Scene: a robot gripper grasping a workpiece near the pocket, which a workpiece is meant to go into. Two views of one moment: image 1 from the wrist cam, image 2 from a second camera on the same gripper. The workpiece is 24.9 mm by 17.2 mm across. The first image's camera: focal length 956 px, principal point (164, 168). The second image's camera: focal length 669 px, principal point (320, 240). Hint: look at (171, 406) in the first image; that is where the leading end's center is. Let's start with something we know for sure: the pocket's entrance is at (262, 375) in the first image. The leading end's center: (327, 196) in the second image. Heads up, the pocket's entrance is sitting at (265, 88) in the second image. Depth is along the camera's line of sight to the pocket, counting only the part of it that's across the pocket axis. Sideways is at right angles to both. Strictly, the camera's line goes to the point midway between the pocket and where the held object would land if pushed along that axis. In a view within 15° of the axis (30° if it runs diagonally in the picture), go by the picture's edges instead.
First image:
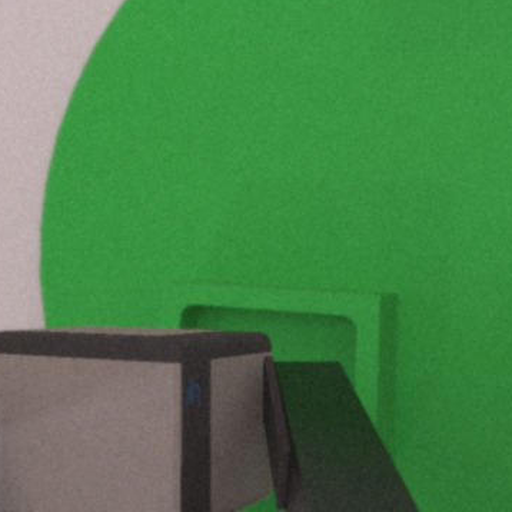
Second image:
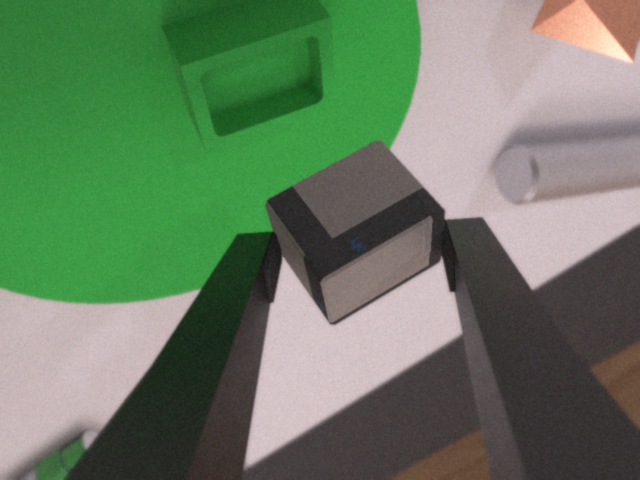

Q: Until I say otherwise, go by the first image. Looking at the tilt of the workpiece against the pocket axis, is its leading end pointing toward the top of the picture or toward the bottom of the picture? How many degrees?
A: 3° down

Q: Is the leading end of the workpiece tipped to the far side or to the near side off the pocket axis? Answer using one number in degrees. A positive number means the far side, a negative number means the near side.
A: -7

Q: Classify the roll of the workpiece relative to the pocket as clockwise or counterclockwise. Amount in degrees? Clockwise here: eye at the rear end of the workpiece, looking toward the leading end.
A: 3° counterclockwise

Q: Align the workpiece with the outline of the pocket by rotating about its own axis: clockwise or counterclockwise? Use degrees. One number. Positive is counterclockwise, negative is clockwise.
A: -3

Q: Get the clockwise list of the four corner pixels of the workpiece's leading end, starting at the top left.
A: (85, 329), (269, 336), (270, 494), (82, 470)

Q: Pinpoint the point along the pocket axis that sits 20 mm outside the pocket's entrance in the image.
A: (214, 391)

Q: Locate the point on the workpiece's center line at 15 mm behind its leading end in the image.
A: (94, 422)

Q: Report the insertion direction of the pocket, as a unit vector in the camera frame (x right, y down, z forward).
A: [0.40, 0.10, 0.91]

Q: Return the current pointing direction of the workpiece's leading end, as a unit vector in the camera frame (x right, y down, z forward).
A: [0.51, 0.11, 0.85]

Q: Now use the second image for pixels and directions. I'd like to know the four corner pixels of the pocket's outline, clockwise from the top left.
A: (198, 73), (318, 34), (324, 101), (216, 139)

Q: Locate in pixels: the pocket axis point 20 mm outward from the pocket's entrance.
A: (300, 148)

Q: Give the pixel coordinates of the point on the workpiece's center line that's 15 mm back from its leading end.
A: (371, 250)

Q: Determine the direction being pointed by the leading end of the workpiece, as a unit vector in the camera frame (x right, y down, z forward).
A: [-0.51, -0.69, 0.52]

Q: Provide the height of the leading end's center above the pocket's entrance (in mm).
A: 33.8

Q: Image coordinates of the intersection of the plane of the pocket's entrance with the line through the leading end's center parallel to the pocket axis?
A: (265, 87)

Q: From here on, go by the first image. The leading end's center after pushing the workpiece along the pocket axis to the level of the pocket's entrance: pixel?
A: (262, 377)

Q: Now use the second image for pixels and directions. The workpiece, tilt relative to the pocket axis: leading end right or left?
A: Left

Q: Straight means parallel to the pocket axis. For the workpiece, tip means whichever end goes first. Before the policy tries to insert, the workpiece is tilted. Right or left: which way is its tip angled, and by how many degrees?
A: Left, 7 degrees
